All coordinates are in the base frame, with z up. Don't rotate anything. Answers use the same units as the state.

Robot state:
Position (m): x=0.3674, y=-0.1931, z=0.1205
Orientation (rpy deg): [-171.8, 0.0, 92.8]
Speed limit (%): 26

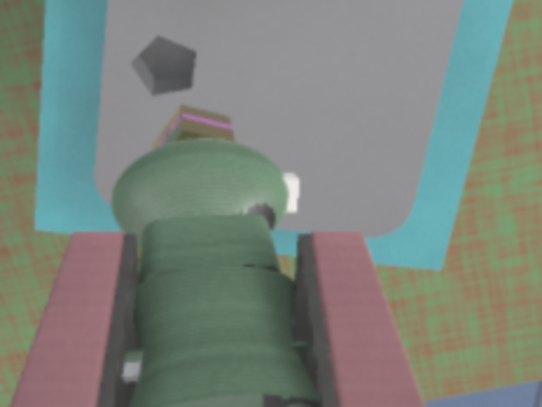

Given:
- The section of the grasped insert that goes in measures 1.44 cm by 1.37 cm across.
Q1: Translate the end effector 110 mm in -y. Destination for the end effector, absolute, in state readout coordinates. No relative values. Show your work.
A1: Now at x=0.3674, y=-0.1931, z=0.1205
Move by x=0.0000, y=-0.1100, z=0.0000
x: 0.3674 + 0.0000 = 0.3674
y: -0.1931 - 0.1100 = -0.3031
z: 0.1205 + 0.0000 = 0.1205
Answer: x=0.3674, y=-0.3031, z=0.1205
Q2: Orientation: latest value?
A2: [-171.8, 0.0, 92.8]
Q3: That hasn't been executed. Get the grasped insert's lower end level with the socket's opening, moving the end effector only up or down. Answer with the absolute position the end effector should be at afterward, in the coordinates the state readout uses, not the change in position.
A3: x=0.3674, y=-0.1931, z=0.0947
